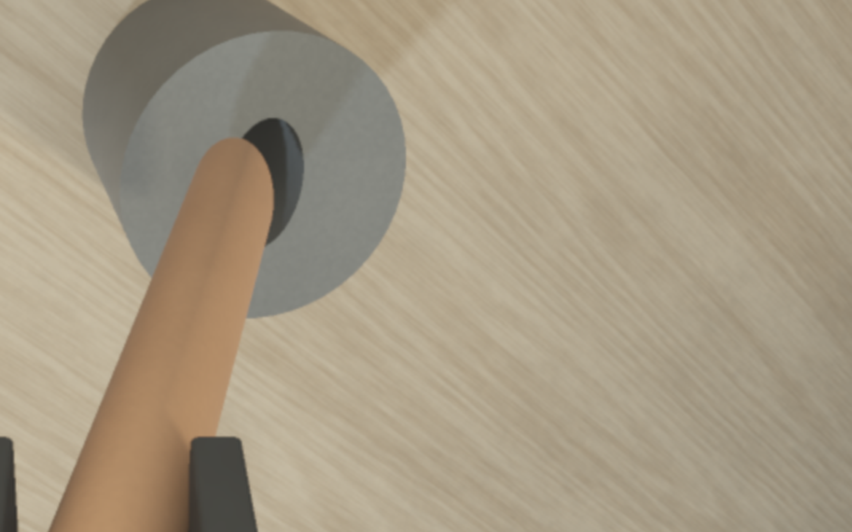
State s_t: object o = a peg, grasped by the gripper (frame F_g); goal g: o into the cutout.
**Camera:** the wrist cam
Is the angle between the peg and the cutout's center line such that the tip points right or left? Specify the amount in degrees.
Right, 22 degrees
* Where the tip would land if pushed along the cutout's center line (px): (219, 183)
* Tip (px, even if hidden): (232, 200)
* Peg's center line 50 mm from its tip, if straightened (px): (362, 373)
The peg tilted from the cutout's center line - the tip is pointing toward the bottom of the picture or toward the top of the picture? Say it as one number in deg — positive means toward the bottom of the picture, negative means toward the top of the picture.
-7
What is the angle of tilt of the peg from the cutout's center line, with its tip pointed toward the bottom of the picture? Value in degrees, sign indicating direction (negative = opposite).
-7
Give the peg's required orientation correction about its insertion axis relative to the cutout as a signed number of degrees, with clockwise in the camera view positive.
7°
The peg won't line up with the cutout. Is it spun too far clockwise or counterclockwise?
It's spun 7° too far counterclockwise.
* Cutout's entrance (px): (262, 185)
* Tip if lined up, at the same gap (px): (277, 203)
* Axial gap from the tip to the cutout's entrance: 7.5 mm
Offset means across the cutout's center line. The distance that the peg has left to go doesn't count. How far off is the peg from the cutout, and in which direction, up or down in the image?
0.7 mm up
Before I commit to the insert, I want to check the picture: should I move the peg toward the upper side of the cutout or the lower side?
Move it toward the lower side in the picture.
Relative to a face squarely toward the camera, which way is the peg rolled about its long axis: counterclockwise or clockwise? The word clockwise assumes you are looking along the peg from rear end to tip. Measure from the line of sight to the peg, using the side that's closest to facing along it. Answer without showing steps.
Counterclockwise
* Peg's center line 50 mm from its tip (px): (159, 422)
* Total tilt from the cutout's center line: 23 degrees
